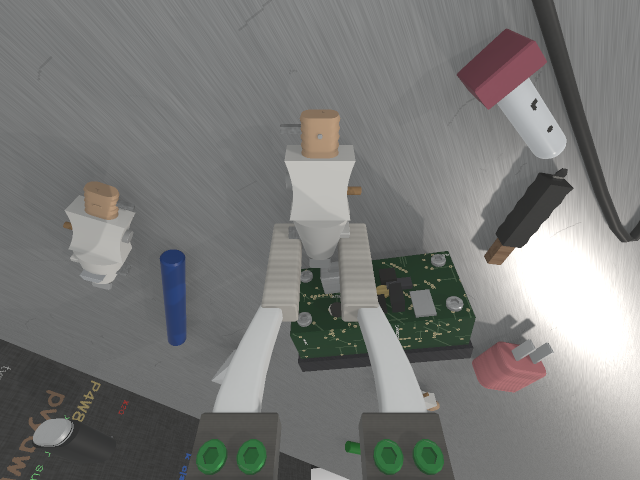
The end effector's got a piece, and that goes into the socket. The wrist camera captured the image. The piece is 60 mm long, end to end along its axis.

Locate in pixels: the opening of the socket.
(339, 268)
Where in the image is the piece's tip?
(320, 266)
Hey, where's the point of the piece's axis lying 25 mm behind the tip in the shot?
(320, 216)
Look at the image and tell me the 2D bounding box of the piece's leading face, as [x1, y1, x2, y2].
[310, 264, 329, 268]
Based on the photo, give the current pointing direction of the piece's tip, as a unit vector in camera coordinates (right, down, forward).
[0.00, 0.72, 0.70]
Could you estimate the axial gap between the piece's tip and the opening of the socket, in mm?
1 mm
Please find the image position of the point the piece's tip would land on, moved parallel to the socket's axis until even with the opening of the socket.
(320, 267)
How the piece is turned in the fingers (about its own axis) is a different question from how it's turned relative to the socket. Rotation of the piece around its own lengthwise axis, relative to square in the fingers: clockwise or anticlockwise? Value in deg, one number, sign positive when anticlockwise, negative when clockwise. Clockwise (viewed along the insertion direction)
0
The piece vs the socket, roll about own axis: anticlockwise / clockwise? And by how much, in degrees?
0 deg
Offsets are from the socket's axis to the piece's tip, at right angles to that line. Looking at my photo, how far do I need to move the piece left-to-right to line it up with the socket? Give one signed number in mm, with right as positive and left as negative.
+7 mm
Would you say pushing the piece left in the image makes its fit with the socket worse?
Yes
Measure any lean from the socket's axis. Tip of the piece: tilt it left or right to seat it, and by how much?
Right by 10°
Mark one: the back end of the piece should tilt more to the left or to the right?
left
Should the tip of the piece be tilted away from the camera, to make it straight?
No
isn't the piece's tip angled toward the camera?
no
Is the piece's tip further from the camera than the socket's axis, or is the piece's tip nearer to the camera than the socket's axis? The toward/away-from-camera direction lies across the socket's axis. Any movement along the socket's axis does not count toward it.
further
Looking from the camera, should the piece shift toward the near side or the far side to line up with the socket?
Near side
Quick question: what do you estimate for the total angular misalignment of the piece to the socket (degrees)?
11 deg
